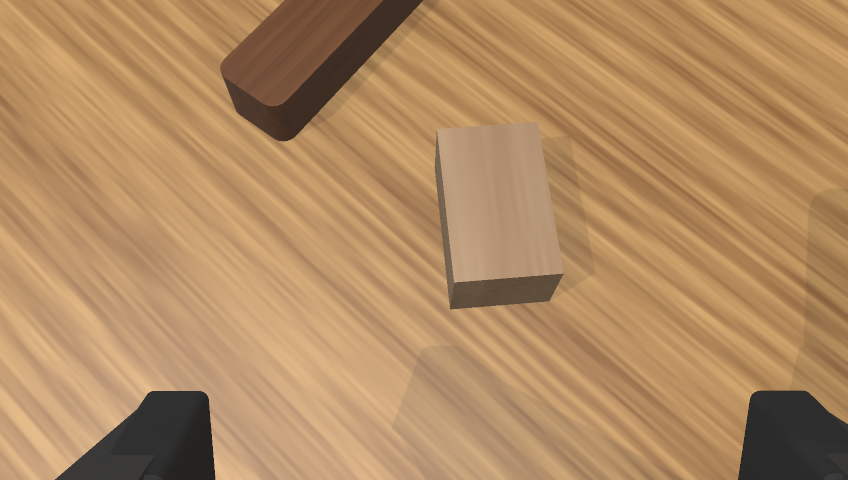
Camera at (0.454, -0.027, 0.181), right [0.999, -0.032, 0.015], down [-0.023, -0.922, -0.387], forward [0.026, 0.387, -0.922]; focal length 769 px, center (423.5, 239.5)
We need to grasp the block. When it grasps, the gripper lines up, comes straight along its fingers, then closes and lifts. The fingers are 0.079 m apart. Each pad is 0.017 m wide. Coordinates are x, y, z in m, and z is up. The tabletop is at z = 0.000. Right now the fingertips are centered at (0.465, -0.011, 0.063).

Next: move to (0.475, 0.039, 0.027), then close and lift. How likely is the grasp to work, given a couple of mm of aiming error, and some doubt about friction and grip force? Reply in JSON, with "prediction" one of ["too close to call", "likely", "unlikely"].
{"prediction": "unlikely"}
